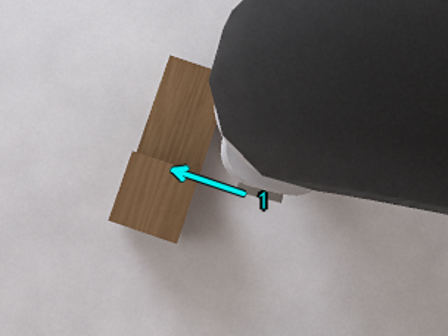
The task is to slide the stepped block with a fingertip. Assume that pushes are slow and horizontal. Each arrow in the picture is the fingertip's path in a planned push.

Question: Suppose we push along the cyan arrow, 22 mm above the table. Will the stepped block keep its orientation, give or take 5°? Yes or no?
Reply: Yes
